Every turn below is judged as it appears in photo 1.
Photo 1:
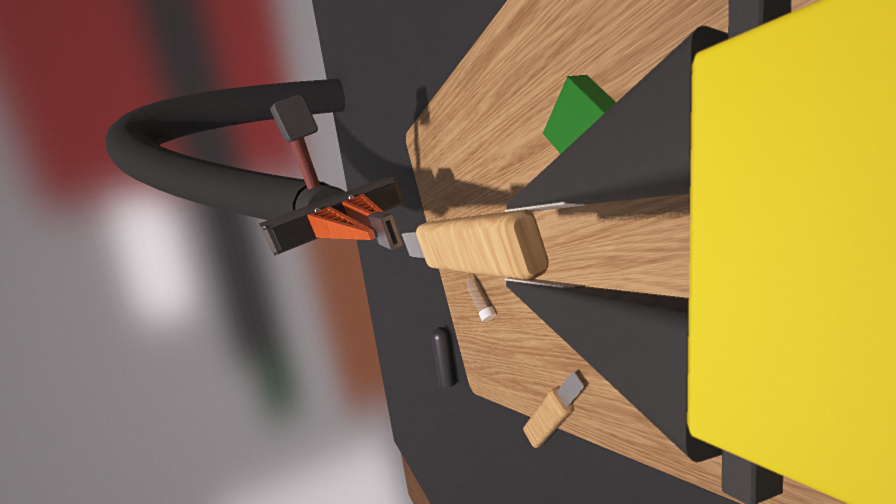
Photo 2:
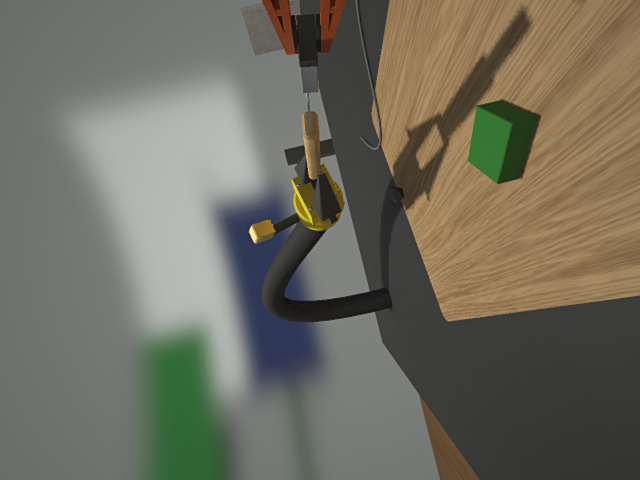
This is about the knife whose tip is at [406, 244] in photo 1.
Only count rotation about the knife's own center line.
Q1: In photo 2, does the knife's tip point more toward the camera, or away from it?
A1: toward
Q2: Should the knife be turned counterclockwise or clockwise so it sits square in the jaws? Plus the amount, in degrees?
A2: clockwise, 22°
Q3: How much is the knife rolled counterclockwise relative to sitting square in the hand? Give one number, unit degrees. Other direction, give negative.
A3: +22
